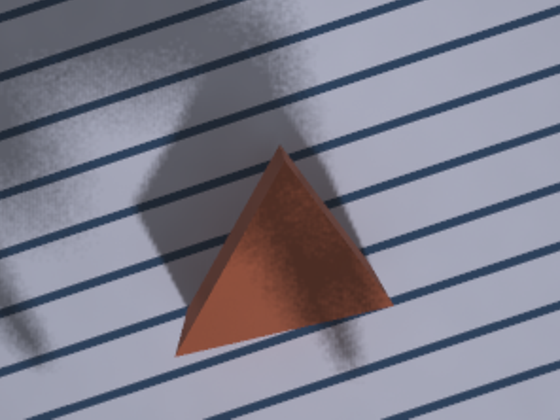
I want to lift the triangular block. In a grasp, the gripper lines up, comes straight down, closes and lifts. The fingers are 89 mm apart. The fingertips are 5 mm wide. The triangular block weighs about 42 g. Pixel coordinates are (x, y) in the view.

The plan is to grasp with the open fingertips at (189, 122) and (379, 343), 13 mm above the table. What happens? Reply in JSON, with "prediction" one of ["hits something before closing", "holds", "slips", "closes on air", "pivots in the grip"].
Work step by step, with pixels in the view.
Way in: clear.
The fingers overlap it by 20 mm from their tips.
Width at the pads: 38 mm
Once gripped, the pads press on it about 25° from head-on.
Weight: about 42 g
Center of mass: (281, 255), 5 mm horizontally from the middle of where it's gripped
The pads can hold that.
Answer: {"prediction": "holds"}
